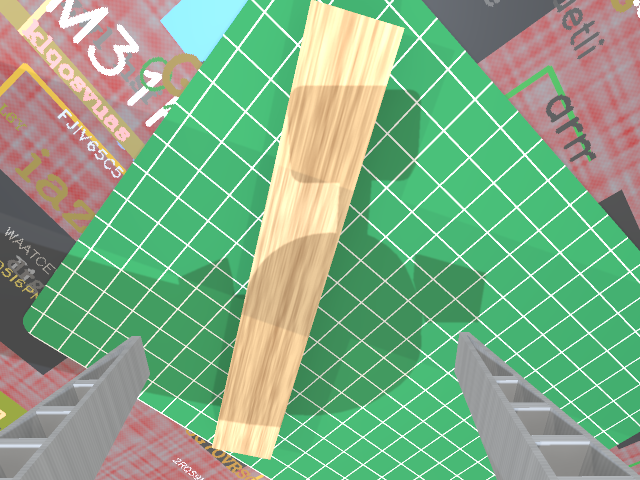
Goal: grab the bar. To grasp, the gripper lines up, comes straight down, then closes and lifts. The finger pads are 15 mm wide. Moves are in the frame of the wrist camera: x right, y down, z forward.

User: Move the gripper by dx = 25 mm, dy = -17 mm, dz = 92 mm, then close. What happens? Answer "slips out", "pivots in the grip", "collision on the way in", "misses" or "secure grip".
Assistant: collision on the way in
